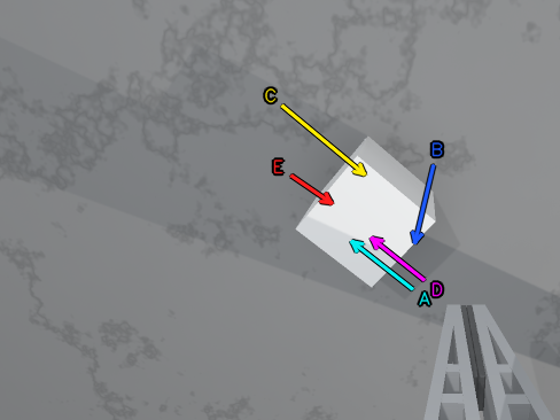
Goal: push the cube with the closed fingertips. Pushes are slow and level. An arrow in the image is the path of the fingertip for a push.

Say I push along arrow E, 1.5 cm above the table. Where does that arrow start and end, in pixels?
From (291, 175) to (331, 202)

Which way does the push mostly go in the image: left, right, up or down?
right

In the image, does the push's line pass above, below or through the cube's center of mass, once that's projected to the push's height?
Below it

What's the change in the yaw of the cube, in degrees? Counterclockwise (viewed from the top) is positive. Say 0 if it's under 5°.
17
